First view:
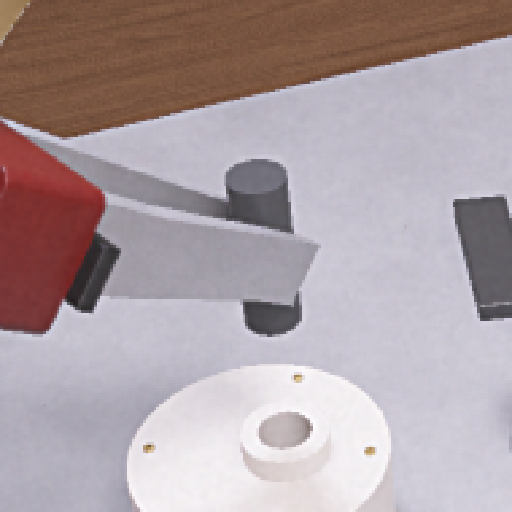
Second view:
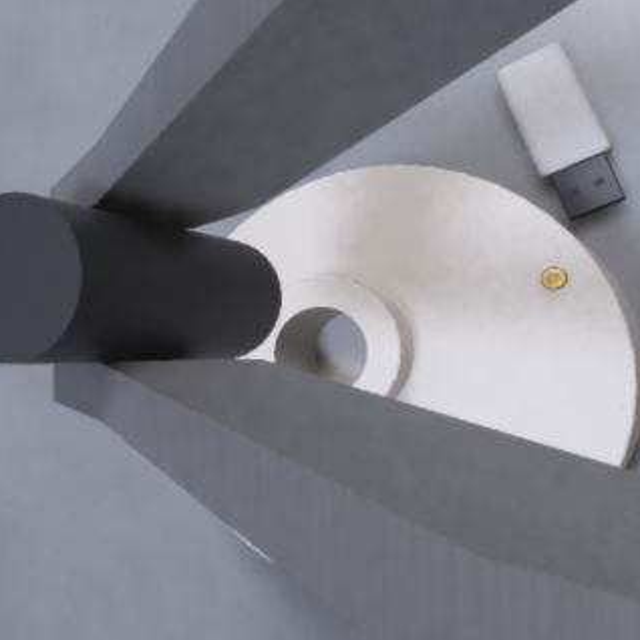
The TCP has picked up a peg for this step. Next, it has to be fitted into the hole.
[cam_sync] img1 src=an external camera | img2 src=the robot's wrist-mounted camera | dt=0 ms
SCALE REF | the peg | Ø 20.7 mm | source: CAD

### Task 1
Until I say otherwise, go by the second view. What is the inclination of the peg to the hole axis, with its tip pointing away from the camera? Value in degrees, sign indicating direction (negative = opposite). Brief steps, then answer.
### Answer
If it were straight, the peg would be seen about 23° from end-on
It's seen about 24° from end-on
Its rear end leans 24 - 23 = 1° away from the camera, so its tip points toward the camera
Answer: -1
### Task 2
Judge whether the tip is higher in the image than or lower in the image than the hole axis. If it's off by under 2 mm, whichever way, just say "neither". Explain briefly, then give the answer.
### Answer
Tip at [222, 300], hole at [319, 352]
Gap along the axis ≈ 66.2 mm
Pushed straight in, it lands at [341, 312]
Its miss has a component of 40.9 px up in the image
Scale that way ≈ 4.34 px/mm
Offset = 40.9 / 4.34 = 9.4 mm
Answer: Higher
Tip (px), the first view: [273, 317]
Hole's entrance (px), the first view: [285, 430]
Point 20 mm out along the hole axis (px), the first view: [280, 392]
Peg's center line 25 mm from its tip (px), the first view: [266, 263]
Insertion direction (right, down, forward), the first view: [-0.04, 0.78, 0.62]
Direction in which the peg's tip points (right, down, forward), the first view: [-0.04, 0.78, 0.62]
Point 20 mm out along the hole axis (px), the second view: [288, 352]
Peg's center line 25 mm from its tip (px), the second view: [154, 293]
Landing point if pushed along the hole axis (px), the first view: [289, 448]
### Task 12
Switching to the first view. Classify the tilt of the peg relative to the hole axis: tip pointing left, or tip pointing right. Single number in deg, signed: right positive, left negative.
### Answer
0
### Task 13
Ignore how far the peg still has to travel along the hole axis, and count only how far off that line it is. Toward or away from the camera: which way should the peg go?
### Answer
Away from the camera
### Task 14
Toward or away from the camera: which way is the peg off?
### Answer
Toward the camera
